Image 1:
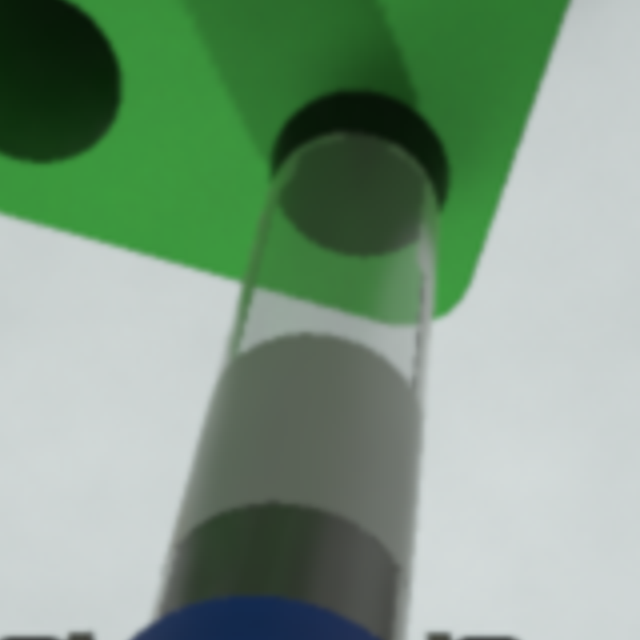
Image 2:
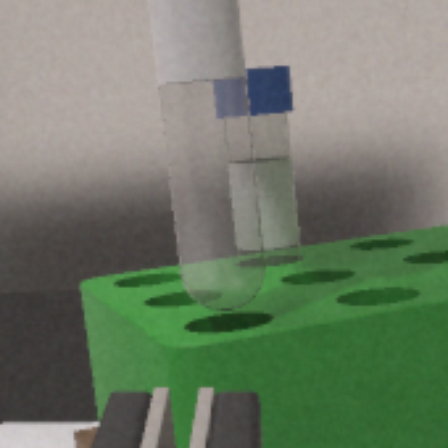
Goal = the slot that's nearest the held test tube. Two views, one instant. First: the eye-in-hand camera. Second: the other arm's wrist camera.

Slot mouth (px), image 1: (359, 175)
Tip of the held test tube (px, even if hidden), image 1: (357, 186)
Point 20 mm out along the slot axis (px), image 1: (343, 269)
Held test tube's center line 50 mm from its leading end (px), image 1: (307, 474)
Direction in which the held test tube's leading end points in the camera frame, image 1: [0.00, -0.56, 0.83]
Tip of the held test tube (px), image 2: (227, 309)
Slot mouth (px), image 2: (229, 322)
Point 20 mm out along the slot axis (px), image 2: (217, 220)
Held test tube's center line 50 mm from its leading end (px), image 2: (198, 46)
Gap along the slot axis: 2.5 mm
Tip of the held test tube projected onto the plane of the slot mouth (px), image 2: (229, 322)
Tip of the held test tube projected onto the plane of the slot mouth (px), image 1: (359, 175)
